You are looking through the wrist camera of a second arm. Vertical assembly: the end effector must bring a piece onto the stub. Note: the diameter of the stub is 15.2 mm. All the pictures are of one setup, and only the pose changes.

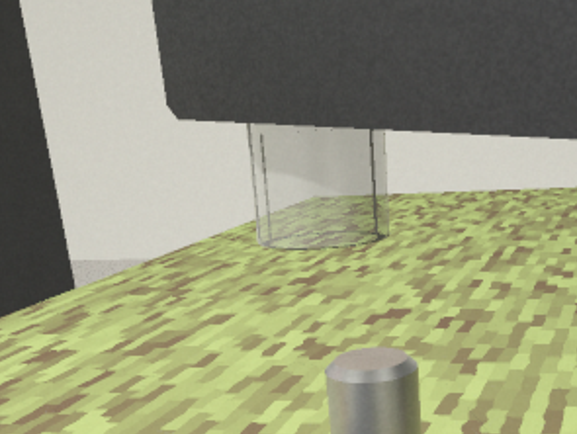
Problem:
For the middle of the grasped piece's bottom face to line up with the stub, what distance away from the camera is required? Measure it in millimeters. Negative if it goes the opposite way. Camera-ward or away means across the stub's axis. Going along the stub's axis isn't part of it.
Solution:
6
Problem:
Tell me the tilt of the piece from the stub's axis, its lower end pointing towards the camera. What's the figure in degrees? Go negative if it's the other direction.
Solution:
2

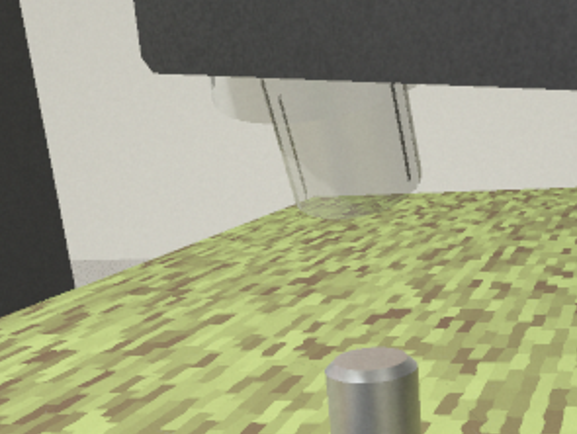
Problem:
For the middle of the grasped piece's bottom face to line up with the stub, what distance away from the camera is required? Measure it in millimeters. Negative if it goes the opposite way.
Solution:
2
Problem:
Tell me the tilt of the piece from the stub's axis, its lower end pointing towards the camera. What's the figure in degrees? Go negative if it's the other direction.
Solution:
-22

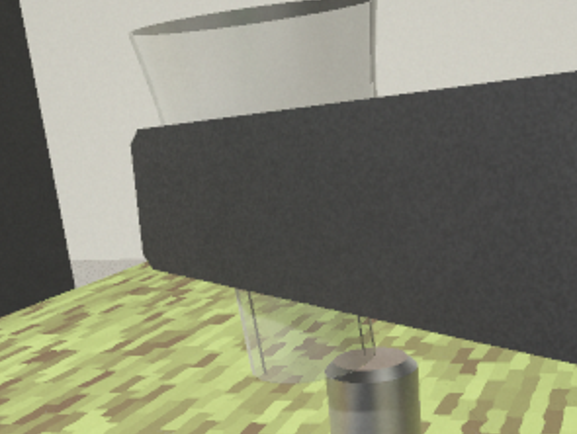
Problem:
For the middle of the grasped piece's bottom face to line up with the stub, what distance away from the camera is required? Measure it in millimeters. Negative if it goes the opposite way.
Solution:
6
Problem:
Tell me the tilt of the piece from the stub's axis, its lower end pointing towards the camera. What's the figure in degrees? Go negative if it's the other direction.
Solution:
-2

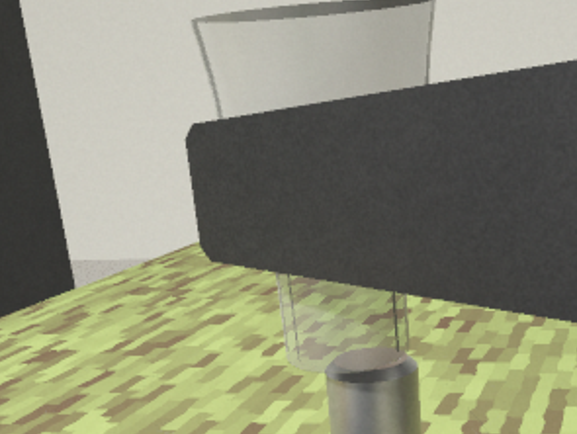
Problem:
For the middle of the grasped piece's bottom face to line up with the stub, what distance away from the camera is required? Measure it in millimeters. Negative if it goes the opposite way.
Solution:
4
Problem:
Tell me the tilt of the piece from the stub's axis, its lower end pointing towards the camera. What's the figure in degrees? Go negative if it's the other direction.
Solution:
-2

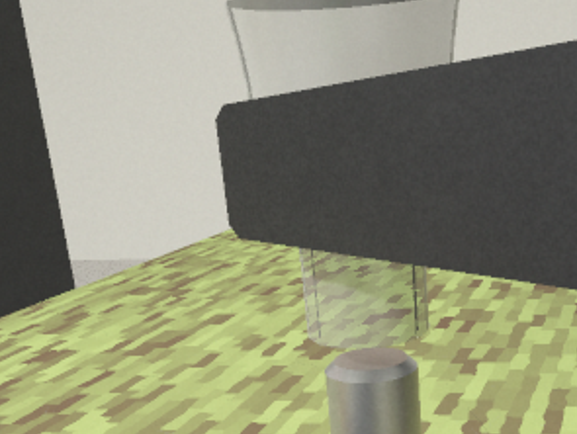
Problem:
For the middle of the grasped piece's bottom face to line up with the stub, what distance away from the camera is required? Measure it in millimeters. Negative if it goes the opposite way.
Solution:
0
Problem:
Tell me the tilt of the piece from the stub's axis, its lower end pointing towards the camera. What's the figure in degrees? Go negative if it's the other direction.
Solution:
0

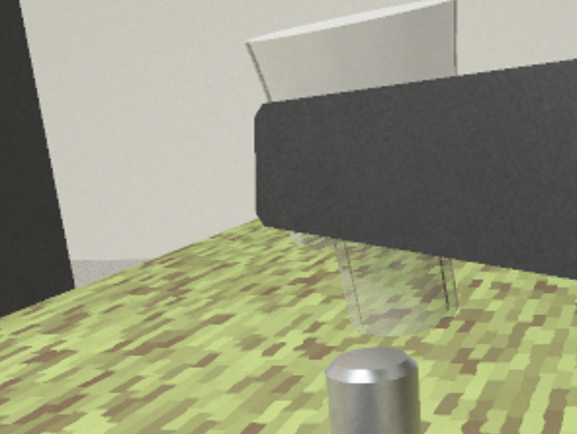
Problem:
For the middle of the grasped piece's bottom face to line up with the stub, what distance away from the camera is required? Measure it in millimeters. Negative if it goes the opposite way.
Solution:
-15
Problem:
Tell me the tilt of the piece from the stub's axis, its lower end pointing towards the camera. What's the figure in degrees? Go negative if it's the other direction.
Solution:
-6

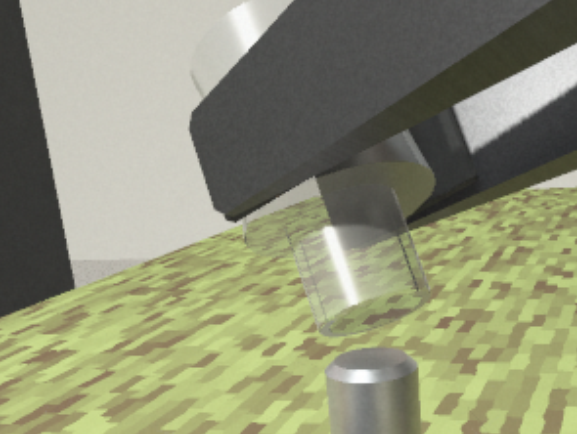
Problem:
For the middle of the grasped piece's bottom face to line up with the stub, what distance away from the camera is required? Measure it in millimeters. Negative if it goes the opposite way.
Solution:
-3
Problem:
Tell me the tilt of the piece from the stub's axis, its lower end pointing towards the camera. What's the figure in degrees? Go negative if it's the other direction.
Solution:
29
